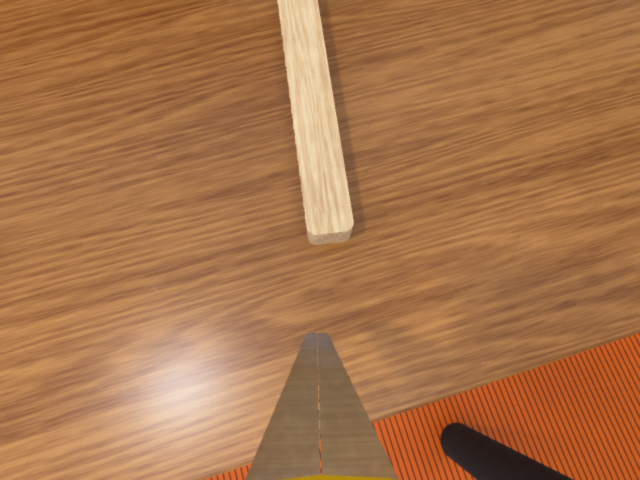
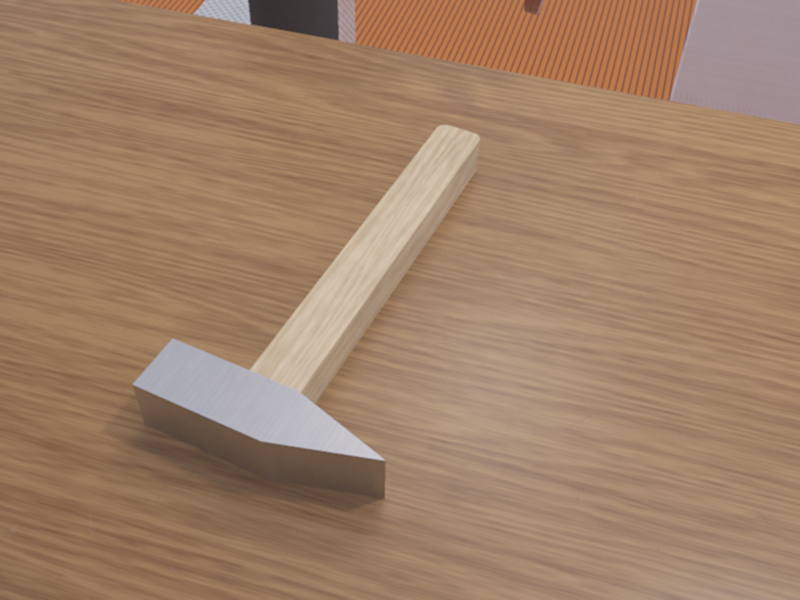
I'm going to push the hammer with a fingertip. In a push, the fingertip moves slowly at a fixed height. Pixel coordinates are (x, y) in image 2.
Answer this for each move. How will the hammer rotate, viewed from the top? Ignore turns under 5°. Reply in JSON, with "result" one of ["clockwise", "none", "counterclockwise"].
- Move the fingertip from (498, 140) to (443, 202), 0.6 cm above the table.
{"result": "none"}
